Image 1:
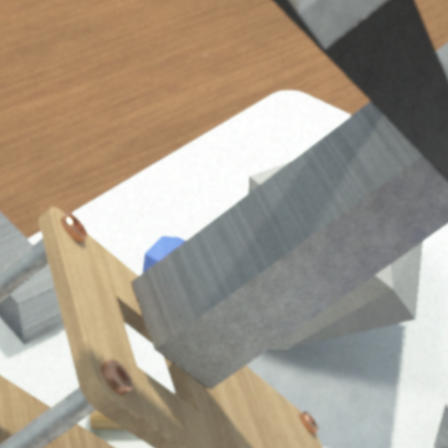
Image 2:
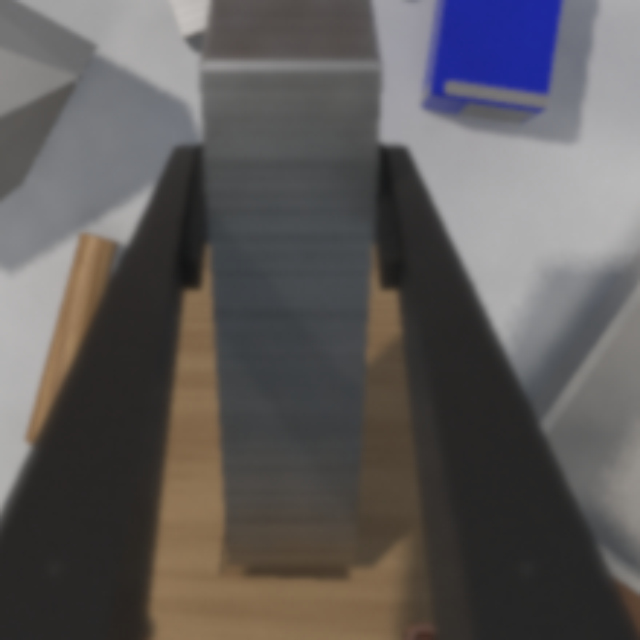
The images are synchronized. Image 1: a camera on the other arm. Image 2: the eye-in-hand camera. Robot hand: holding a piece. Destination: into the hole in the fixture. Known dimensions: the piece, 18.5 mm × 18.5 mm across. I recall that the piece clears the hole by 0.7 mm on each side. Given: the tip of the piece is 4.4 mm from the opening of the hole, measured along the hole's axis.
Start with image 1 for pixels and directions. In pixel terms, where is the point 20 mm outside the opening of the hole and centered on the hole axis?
(237, 294)

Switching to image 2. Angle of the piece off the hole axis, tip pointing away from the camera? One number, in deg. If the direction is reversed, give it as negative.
0

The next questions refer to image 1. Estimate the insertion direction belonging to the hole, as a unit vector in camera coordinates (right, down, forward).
[-0.78, 0.57, 0.27]

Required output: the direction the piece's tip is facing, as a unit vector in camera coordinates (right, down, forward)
[-0.78, 0.57, 0.27]

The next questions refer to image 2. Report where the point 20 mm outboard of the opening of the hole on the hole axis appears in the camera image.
(288, 434)

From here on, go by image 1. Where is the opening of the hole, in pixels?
(157, 353)

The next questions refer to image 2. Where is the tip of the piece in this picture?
(290, 516)

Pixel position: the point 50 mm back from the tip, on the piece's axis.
(290, 256)

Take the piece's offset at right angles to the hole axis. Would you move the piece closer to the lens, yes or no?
No

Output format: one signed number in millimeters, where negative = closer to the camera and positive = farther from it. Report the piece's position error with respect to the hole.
-2

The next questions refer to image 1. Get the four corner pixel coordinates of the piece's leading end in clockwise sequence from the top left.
(131, 286), (181, 326), (205, 387), (154, 350)

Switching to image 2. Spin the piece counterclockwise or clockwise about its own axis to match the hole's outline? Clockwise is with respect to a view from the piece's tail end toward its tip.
clockwise

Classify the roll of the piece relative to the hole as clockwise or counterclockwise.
counterclockwise

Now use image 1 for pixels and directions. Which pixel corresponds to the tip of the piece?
(168, 337)

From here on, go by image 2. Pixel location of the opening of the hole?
(288, 523)

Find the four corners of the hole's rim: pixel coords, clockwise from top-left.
(230, 471), (351, 475), (351, 581), (218, 575)

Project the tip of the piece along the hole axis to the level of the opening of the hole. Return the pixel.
(290, 534)

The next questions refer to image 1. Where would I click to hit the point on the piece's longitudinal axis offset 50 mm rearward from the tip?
(382, 182)

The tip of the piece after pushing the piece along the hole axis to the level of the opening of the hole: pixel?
(151, 349)

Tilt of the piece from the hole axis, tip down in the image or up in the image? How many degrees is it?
0°
